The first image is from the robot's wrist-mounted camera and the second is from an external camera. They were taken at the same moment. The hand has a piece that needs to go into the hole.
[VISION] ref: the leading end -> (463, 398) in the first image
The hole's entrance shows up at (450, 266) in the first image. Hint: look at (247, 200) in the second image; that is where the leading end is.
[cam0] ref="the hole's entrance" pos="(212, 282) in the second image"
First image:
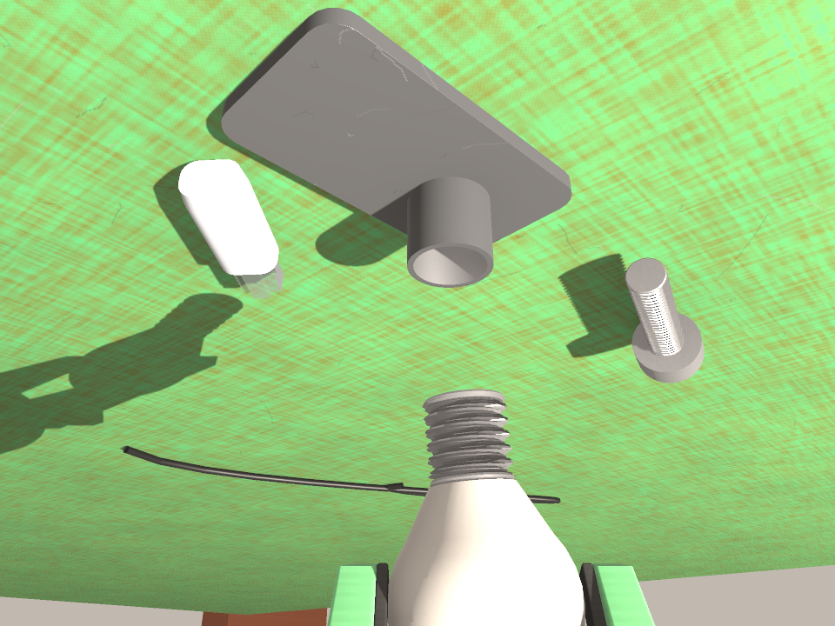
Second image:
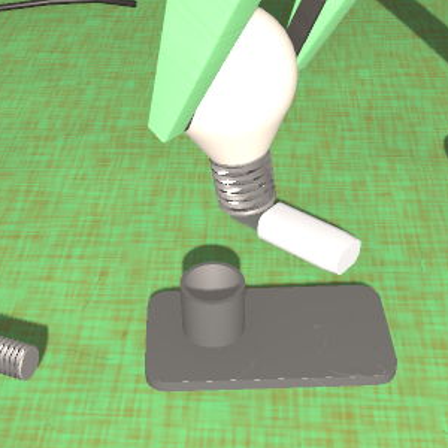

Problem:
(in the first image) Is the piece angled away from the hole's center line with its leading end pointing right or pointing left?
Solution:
Left
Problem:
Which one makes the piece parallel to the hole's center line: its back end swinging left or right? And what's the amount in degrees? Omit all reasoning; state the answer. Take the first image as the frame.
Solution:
Left, 4°
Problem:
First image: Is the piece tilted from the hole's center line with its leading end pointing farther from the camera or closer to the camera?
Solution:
Closer
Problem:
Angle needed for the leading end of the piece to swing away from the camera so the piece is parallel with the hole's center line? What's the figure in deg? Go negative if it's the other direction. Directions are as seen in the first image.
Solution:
7
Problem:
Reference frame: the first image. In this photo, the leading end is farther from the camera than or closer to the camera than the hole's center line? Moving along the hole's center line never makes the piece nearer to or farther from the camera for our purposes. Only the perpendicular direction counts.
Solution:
Closer
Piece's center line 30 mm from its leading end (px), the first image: (479, 556)
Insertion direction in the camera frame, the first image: [0.00, -0.89, 0.46]
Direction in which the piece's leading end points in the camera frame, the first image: [-0.08, -0.94, 0.34]
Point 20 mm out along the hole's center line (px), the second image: (211, 233)
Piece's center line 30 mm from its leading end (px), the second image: (231, 103)
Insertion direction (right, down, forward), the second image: [0.04, 0.74, 0.67]
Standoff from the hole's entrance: 41 mm
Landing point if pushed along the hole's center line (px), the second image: (246, 306)
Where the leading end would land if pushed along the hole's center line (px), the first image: (458, 230)
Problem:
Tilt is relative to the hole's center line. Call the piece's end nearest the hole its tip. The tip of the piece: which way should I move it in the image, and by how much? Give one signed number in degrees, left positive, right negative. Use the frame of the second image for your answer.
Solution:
8°
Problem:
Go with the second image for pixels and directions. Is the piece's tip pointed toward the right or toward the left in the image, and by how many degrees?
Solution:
Toward the right, 8°
